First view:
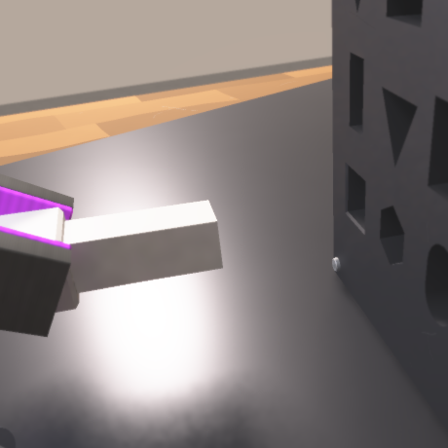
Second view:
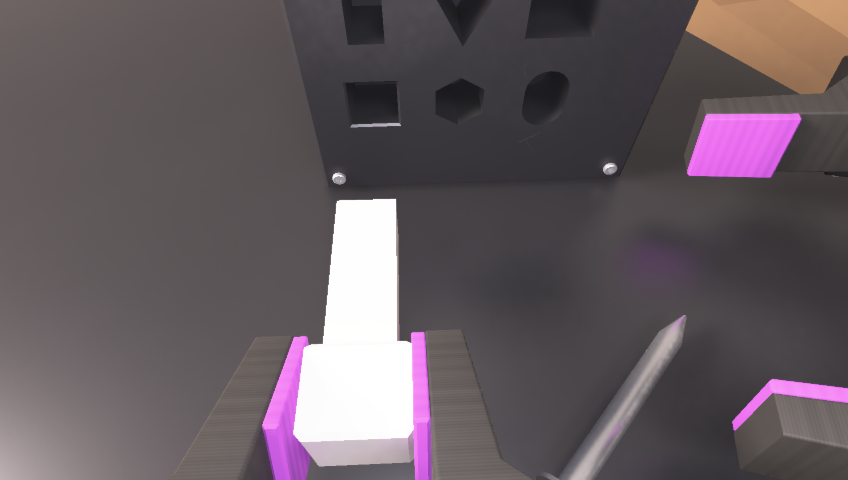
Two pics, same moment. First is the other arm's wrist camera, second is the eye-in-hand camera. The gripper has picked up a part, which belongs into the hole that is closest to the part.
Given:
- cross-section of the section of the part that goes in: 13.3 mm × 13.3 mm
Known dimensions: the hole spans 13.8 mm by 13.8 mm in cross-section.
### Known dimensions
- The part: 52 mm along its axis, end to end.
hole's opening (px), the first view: [354, 198]
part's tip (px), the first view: [215, 233]
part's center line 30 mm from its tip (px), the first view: [95, 252]
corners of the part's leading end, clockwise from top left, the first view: [208, 200], [217, 220], [223, 268], [214, 245]
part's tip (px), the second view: [369, 218]
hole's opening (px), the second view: [373, 105]
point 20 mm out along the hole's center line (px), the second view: [371, 153]
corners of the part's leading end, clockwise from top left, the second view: [337, 200], [395, 199], [398, 235], [344, 237]
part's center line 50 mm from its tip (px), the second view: [360, 439]
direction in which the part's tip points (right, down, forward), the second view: [-0.04, -0.79, 0.61]
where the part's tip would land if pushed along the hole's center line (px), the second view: [373, 117]
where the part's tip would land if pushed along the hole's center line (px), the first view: [354, 211]
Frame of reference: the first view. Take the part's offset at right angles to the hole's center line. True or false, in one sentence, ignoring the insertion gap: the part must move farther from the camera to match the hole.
False, it must not move farther from the camera.
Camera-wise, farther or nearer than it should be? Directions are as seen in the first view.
Farther
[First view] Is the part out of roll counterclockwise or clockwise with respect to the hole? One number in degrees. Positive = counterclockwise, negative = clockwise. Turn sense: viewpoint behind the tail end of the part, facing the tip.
-1
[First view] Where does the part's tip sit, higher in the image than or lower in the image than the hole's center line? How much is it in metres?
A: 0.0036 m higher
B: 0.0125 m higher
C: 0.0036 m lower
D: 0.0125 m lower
C
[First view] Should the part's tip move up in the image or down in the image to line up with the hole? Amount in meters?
up, 0.0036 m
